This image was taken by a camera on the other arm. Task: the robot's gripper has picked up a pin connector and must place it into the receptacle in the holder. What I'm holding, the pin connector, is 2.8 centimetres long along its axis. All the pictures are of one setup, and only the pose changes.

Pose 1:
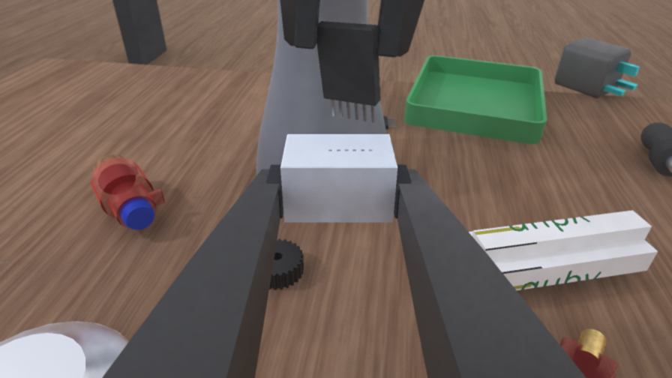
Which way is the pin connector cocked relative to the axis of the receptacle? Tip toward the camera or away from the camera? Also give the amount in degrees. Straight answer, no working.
Away, 7°
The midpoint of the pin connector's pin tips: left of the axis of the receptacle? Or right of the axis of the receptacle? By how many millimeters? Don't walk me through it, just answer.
Right, 0.6 mm
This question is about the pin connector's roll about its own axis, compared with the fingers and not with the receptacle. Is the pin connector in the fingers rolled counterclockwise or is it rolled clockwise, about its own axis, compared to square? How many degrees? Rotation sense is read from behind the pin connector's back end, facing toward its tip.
Clockwise, 24°
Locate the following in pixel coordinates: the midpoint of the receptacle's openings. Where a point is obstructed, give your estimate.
[350, 150]

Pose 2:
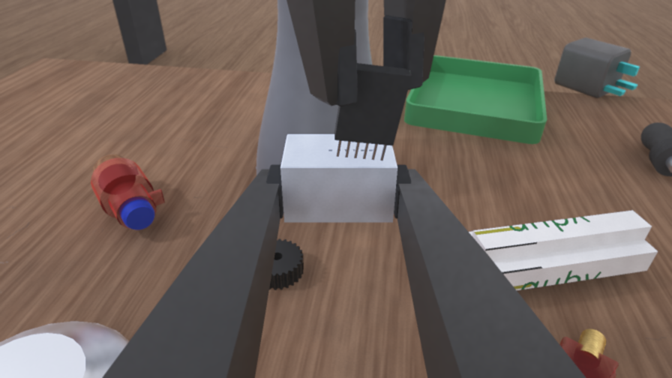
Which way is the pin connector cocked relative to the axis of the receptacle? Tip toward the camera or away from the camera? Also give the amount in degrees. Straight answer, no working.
Away, 8°
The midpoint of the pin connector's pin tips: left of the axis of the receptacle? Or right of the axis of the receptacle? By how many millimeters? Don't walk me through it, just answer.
Right, 2.7 mm
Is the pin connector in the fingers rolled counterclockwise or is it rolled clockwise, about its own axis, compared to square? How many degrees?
Clockwise, 29°
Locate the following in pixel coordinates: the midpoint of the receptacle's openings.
[350, 150]

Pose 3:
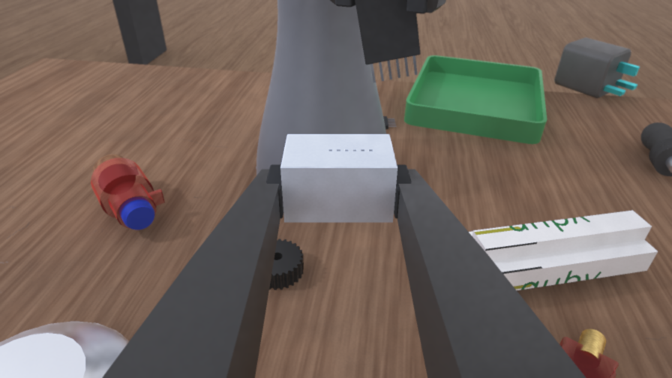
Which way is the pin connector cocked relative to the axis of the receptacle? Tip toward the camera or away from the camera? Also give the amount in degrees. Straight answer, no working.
0°
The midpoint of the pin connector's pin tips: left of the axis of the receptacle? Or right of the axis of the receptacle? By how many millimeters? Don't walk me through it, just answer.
Right, 12.6 mm
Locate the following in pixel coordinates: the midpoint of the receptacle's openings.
[350, 150]

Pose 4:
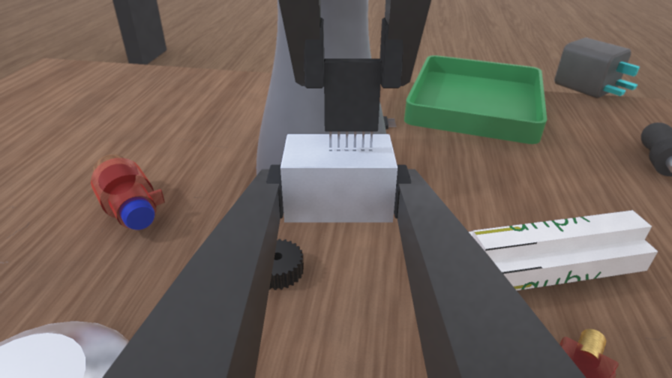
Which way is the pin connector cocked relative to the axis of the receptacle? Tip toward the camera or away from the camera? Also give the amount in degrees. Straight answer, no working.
0°
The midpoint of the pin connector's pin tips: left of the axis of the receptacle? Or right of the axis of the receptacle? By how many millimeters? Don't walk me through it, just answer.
0.0 mm
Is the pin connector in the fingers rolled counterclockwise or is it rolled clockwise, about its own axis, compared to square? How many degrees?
0°
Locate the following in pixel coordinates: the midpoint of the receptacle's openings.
[350, 150]

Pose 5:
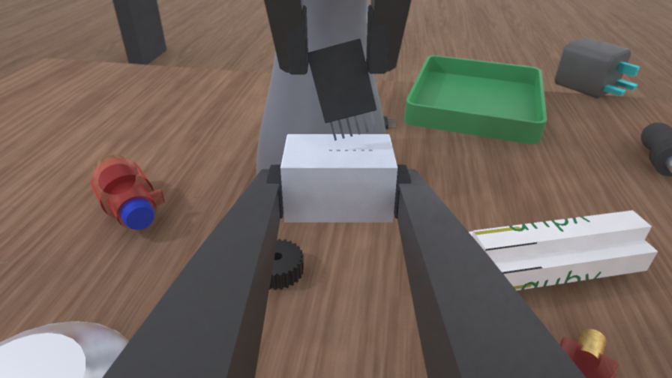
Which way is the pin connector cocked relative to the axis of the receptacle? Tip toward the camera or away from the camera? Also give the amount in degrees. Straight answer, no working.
Toward, 14°
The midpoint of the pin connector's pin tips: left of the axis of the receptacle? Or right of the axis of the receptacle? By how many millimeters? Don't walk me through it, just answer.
Right, 1.4 mm
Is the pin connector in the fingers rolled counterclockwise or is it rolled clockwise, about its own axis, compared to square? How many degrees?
Clockwise, 2°
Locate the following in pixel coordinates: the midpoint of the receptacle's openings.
[350, 150]

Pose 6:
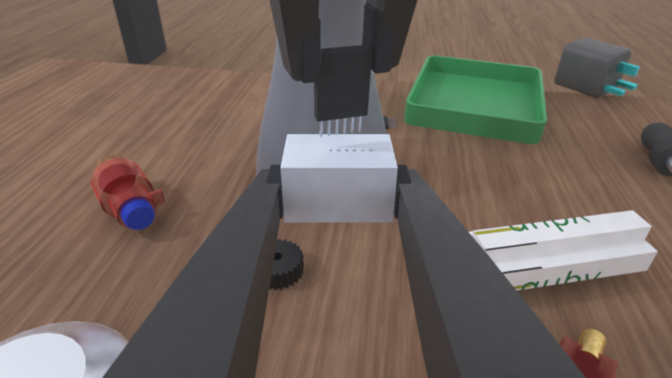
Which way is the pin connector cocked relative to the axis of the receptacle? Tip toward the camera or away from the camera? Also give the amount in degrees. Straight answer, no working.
Away, 5°
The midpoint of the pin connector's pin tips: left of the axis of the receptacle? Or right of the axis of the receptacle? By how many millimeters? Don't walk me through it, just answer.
Left, 3.3 mm
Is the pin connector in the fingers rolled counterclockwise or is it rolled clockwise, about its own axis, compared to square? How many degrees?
Clockwise, 4°
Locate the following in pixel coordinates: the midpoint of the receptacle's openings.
[350, 150]

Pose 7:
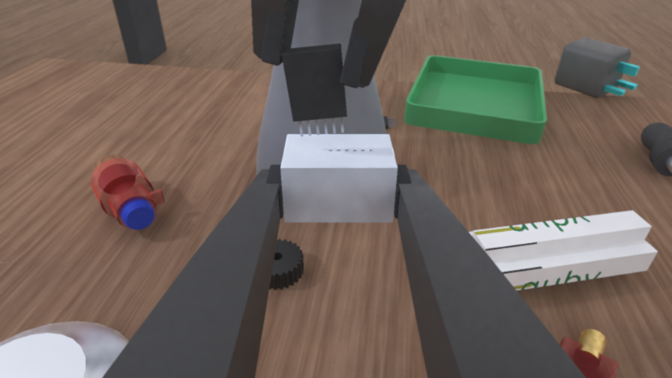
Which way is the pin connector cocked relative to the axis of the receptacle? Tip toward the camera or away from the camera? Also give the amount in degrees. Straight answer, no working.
Away, 8°
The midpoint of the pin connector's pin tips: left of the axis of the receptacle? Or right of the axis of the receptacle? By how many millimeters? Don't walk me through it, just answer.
Left, 8.9 mm
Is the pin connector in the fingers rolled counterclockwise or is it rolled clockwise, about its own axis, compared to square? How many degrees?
Counterclockwise, 15°
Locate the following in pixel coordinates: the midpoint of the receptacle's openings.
[350, 150]

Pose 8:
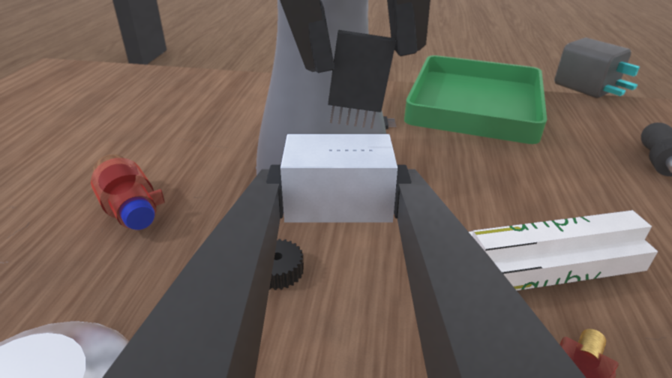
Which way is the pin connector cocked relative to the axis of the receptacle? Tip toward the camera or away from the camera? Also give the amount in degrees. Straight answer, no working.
0°
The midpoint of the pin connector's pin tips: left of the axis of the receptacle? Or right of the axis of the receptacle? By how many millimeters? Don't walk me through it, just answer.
0.0 mm
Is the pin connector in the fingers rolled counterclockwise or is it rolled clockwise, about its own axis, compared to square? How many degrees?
Clockwise, 6°
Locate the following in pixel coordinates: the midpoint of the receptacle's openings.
[350, 150]
